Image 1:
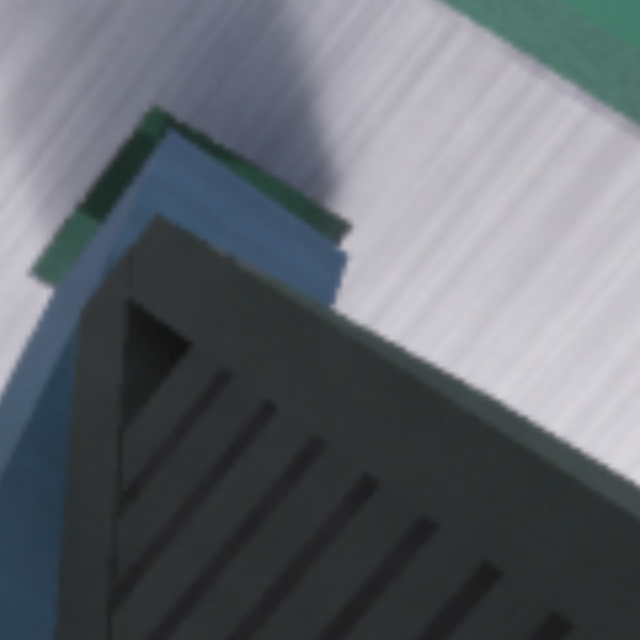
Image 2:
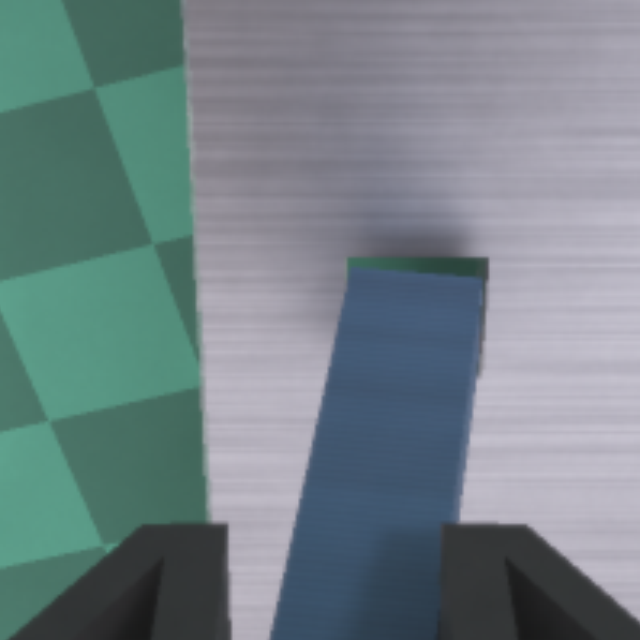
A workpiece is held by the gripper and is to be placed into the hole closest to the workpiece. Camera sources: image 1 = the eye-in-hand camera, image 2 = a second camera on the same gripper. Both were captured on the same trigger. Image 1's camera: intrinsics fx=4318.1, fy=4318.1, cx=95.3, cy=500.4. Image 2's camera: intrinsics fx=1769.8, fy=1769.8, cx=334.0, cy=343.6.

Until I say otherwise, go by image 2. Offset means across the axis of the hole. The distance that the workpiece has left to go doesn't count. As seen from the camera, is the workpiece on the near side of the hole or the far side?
near

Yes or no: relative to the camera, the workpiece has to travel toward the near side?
No

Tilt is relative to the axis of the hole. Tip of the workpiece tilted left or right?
Right

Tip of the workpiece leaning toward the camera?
Yes
